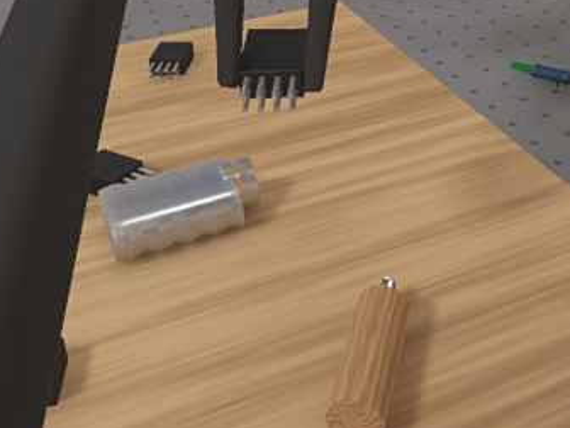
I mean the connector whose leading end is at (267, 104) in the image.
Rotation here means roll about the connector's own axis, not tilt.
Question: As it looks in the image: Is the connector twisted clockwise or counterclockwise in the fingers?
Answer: counterclockwise
